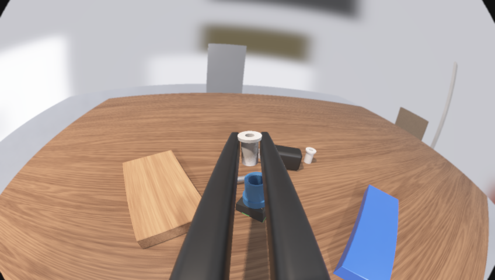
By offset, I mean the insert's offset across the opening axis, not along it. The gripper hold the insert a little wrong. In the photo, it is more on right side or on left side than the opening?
Left side
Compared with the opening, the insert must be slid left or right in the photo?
Right
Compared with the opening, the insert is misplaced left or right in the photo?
Left
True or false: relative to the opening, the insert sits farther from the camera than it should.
False
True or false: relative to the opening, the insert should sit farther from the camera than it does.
True
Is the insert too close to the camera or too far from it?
Too close
